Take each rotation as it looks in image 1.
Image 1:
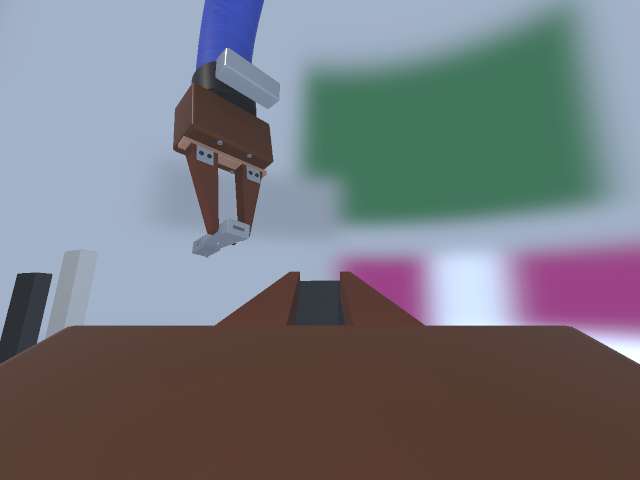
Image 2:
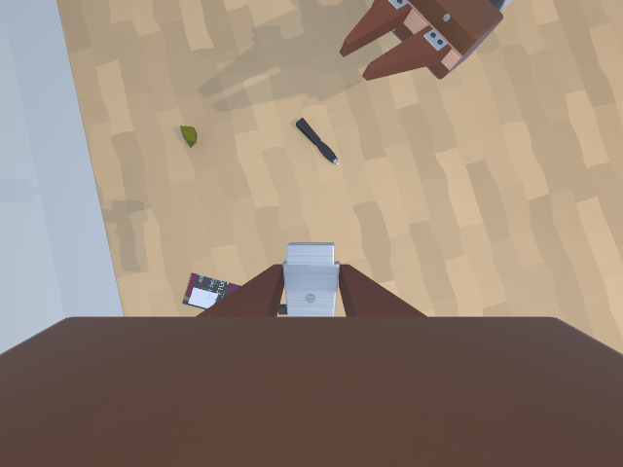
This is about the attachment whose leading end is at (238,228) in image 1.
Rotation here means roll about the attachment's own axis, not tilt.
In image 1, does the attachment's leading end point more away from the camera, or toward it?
Toward
